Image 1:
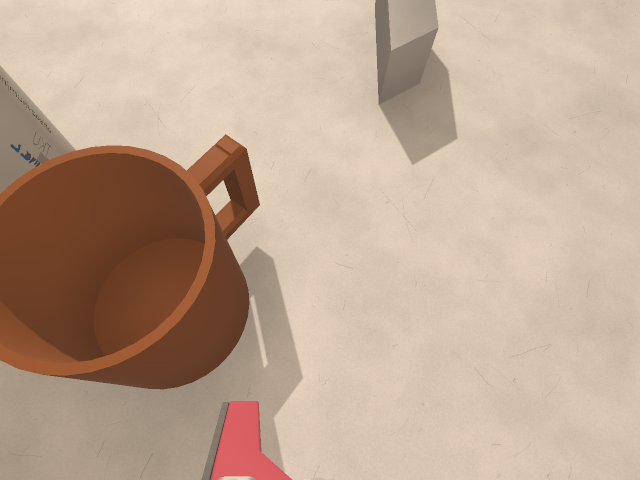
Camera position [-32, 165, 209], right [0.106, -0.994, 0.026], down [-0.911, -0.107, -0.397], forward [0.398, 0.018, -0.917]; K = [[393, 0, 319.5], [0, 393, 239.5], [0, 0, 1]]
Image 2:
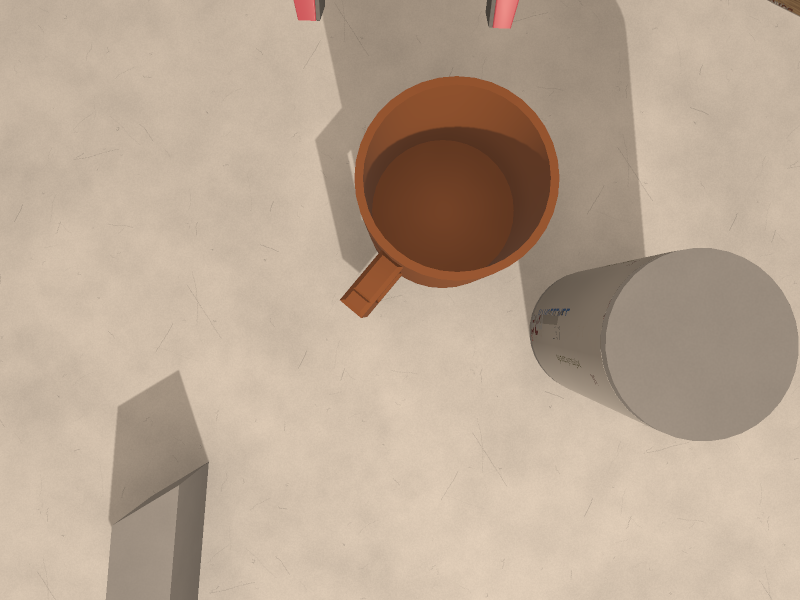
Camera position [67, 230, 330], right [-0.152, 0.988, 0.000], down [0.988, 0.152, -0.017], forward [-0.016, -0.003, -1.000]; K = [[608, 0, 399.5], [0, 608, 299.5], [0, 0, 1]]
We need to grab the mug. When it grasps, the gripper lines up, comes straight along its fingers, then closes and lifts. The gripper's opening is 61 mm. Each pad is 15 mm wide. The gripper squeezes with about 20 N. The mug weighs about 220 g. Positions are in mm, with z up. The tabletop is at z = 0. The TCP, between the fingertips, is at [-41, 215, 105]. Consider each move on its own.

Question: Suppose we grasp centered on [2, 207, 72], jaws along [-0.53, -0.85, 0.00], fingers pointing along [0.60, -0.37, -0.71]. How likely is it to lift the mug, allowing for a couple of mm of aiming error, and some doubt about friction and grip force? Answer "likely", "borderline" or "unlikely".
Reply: likely

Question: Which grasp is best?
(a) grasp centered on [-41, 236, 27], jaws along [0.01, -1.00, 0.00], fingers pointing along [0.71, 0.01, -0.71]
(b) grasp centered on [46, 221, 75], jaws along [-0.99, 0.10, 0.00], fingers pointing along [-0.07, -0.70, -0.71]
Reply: (b)

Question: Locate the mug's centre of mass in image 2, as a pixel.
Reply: [439, 209]

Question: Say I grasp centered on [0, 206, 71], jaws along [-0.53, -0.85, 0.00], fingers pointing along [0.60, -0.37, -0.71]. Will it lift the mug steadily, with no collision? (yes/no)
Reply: yes

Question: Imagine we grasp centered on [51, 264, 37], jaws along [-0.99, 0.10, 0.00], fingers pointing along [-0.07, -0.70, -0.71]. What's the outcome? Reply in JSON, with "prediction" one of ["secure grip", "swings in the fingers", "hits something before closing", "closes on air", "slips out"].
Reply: {"prediction": "hits something before closing"}

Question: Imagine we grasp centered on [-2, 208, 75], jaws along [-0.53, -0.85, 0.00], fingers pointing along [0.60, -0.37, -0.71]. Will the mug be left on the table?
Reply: No.
